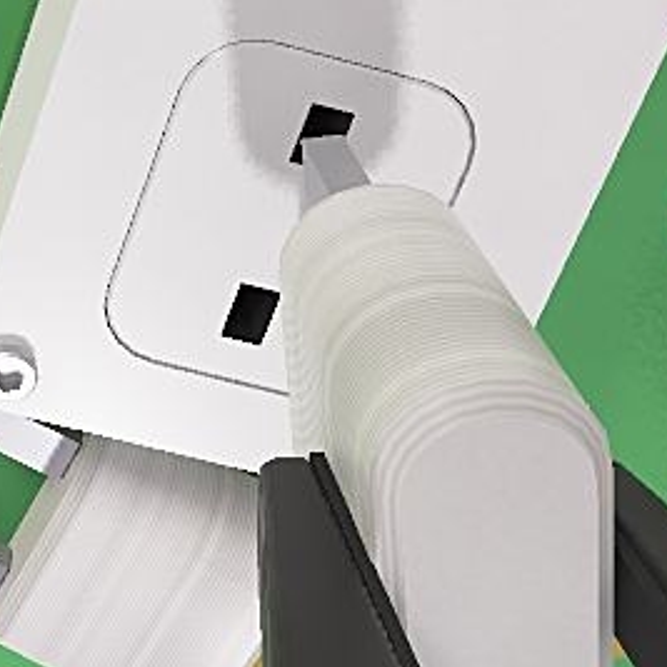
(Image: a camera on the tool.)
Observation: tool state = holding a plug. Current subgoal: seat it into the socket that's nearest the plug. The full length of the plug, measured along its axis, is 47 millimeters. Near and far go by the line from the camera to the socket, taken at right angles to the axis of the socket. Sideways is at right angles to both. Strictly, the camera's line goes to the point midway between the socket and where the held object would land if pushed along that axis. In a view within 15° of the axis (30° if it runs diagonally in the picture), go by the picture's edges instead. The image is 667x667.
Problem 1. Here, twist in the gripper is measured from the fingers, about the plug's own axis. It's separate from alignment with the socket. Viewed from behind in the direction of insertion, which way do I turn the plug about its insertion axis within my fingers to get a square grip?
Clockwise
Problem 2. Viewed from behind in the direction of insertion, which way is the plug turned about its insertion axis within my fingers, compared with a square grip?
Anticlockwise
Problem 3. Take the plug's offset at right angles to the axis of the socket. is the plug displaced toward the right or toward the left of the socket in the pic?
toward the right
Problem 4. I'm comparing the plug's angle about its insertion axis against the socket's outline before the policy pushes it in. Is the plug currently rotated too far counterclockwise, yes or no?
Yes.
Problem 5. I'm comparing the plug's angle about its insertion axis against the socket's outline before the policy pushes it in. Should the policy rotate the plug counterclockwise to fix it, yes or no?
No.
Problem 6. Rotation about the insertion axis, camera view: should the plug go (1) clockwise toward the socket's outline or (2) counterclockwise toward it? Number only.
1
